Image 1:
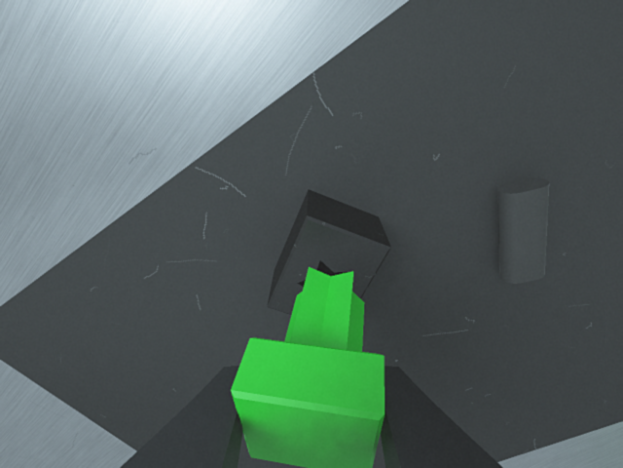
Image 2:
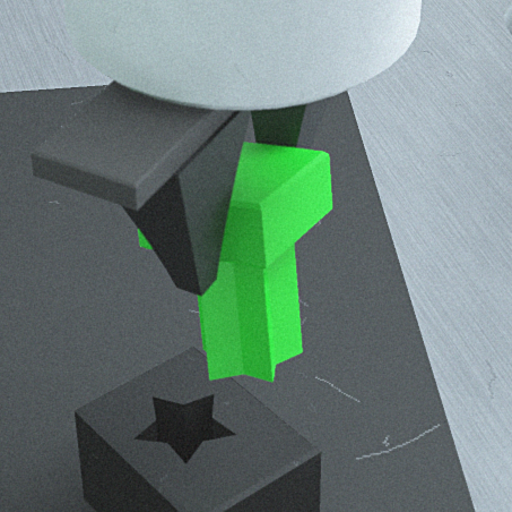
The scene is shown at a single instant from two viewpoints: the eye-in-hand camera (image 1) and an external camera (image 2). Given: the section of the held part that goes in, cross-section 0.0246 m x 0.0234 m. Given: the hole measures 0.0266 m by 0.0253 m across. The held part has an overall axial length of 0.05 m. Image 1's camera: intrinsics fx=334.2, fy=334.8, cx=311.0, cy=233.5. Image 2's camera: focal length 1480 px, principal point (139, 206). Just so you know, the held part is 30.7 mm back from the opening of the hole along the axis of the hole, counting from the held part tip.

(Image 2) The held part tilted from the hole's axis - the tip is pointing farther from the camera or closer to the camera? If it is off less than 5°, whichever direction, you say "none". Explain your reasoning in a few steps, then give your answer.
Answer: Tip at (249, 359)
30 mm back along its center line: (238, 246)
If it were straight, that would be at (247, 260)
The difference has a component of 16.7 px farther from the camera
At about 2.65 px/mm, that's 16.7 / 2.65 = 6.3 mm
Its rear end leans asin(6.3 / 30) = 12° that way, so its tip points closer to the camera
Final answer: Closer

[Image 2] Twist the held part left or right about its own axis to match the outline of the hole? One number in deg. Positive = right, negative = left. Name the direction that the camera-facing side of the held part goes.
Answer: -22

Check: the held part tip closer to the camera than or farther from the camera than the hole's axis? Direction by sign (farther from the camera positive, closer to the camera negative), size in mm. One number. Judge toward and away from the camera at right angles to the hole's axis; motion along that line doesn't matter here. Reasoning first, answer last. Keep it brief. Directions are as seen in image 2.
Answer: Image 2: tip at (249, 359), hole at (184, 425)
Image 1: tip at (330, 291), hole at (327, 285)
Let g be the gap along the axis, d the offset away from image 2's camera, and s the offset to the right in image 2
s ≈ 16.7 mm
In image 2 it looks 15.0 mm out along the axis: 0.72 g + 0.7 d - 0.02 s = 15.0
In image 1 it looks 1.1 mm across the axis (right is positive): -0.89 d - 0.45 s = 1.1
Solving: g = 30.7 mm, d = -9.7 mm
Final answer: -9.7

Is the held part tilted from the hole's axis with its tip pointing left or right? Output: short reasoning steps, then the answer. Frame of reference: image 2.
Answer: Tip at (249, 359)
30 mm back along its center line: (238, 246)
If it were straight, that would be at (247, 260)
The difference has a component of 7.8 px left
At about 4.34 px/mm, that's 7.8 / 4.34 = 1.8 mm
Its rear end leans asin(1.8 / 30) = 3° that way, so its tip points right
Final answer: Right

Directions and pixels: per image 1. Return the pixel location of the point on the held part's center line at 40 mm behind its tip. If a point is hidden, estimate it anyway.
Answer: (312, 401)

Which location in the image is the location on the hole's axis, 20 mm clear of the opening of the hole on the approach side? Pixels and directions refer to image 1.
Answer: (328, 313)

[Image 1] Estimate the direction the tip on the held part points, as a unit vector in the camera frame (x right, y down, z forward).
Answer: [0.16, -0.58, 0.80]

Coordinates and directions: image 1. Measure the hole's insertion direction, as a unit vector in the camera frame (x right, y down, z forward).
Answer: [0.01, -0.45, 0.89]

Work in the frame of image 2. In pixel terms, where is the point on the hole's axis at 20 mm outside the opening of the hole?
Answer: (181, 367)

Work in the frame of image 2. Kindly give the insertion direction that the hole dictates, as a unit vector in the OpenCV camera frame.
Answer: [0.06, 0.81, 0.58]

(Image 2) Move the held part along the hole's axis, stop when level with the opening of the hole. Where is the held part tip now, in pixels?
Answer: (250, 450)

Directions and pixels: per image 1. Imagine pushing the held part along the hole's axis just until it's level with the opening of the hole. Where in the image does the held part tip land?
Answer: (327, 248)
